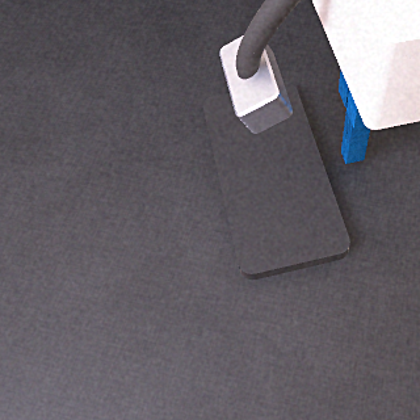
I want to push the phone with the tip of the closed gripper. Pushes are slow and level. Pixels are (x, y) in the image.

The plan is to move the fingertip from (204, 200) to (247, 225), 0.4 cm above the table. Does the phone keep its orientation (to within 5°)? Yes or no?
No
